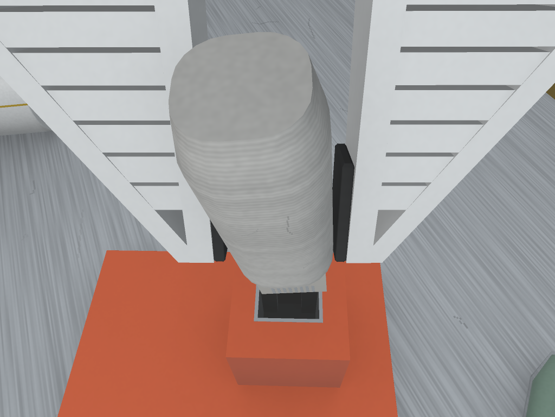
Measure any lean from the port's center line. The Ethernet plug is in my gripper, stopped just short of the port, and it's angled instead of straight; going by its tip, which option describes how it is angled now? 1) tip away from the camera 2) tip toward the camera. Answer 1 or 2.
1
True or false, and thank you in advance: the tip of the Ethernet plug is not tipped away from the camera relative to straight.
False
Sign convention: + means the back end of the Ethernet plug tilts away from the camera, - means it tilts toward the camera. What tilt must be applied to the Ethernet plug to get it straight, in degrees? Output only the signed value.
+8.3
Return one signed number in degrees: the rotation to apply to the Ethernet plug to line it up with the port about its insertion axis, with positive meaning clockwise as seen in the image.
1.7
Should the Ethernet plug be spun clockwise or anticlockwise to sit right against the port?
clockwise
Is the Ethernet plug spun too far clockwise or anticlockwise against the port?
anticlockwise
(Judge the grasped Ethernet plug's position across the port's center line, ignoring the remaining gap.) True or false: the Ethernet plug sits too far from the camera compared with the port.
True
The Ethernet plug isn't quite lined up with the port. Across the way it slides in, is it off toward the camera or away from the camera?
away
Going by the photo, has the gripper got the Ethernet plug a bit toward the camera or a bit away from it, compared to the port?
A bit away from the camera, 0.9 mm.
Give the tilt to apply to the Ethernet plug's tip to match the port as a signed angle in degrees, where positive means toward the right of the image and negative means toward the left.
-5.1°
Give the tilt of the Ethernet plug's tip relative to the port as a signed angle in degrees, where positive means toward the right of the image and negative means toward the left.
+5.1°
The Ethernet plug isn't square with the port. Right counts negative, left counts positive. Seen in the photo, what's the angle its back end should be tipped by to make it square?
-5.1°
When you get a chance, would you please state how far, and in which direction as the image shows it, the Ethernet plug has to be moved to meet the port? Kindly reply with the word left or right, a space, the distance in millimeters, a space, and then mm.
left 1.0 mm
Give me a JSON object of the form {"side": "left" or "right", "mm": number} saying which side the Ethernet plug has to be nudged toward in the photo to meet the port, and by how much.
{"side": "left", "mm": 1.0}
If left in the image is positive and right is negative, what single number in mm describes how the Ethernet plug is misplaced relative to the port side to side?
-1.0 mm
